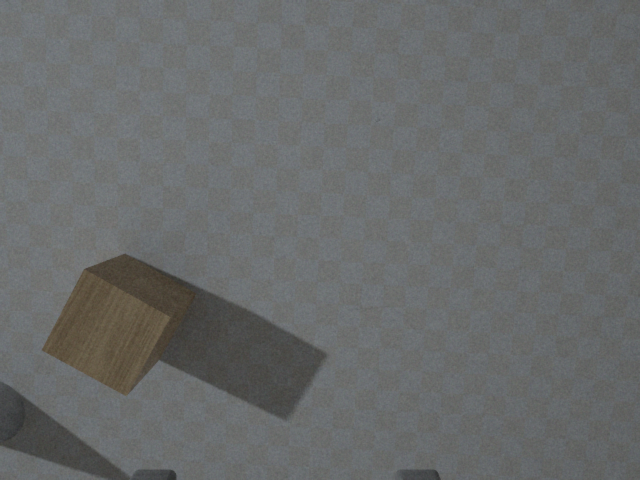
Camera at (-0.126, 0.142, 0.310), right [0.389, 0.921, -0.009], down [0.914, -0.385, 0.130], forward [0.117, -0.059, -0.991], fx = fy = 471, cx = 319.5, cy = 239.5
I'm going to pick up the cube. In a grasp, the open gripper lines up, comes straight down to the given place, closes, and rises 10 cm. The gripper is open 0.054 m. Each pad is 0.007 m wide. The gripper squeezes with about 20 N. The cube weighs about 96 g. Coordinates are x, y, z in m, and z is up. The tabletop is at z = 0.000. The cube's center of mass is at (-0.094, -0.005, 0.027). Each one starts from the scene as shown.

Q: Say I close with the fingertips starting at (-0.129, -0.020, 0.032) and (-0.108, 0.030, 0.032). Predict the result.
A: It slips out as the fingers close.

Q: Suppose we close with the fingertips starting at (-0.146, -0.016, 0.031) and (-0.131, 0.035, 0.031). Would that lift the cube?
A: No
